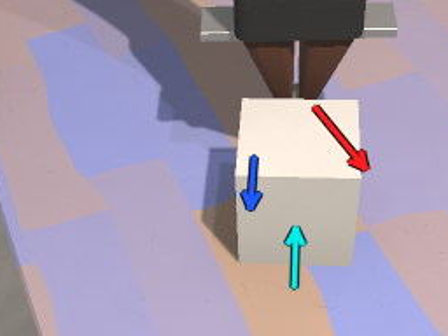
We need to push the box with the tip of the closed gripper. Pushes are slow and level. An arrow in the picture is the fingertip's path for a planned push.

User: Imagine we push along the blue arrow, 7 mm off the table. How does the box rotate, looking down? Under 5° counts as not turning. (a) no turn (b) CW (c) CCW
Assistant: c
